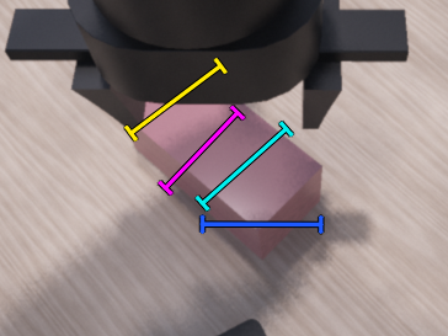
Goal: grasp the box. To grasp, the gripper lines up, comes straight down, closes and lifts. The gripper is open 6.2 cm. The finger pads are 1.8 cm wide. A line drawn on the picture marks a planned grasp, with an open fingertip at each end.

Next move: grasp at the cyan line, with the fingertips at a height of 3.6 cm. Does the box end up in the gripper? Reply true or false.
true
